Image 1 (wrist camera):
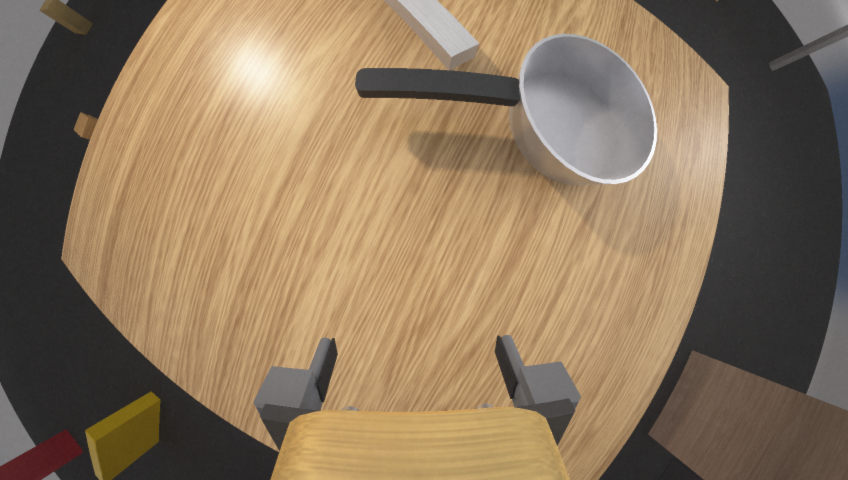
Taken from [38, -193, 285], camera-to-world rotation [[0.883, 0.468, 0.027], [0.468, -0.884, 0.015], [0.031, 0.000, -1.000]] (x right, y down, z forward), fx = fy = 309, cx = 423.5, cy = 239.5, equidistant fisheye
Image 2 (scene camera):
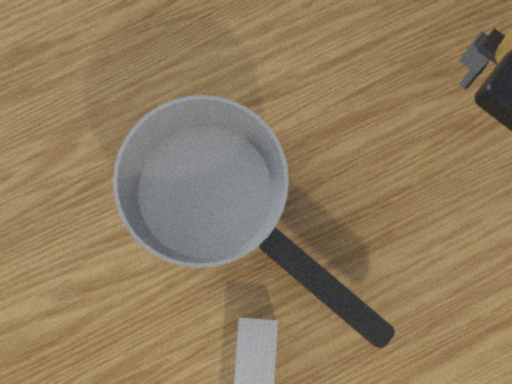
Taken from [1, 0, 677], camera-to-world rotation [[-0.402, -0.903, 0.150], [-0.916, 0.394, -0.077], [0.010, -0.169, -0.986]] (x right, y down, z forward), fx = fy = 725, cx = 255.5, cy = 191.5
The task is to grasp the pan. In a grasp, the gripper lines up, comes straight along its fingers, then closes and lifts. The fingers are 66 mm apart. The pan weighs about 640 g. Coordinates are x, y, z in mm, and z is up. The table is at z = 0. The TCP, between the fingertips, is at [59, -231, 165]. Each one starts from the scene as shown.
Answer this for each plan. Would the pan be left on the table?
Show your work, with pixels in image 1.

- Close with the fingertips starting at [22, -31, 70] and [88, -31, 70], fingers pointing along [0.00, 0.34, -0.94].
Open fingertips: [490, 54] and [560, 94]
Their height above the table: 70 mm
Way in: clear.
Between the pads: nothing. They close 6 mm short of it.
Answer: Yes

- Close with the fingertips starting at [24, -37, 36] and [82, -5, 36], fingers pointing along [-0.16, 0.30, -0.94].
Open fingertips: [482, 79] and [548, 86]
Their height above the table: 36 mm
Way in: a finger hits the pan at [488, 79].
Answer: Yes
